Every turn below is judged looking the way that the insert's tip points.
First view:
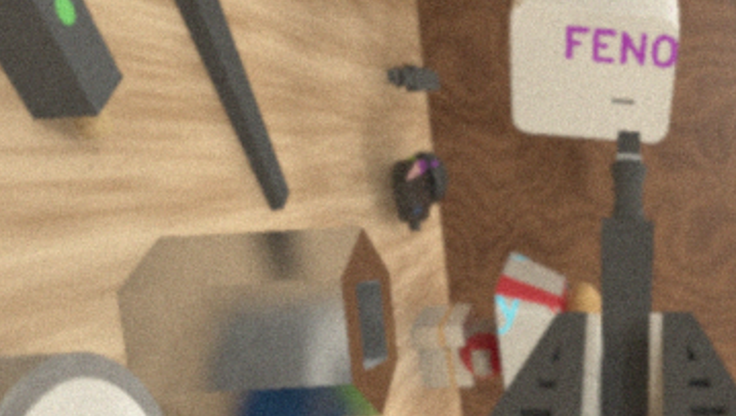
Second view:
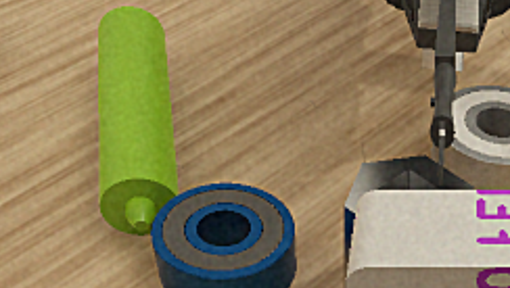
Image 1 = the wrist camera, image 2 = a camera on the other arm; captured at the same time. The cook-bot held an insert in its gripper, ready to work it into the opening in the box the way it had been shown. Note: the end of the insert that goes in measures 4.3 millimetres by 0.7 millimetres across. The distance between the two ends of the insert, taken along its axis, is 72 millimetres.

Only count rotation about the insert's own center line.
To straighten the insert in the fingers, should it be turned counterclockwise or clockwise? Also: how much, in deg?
Counterclockwise, 5°
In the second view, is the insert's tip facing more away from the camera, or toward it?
Toward
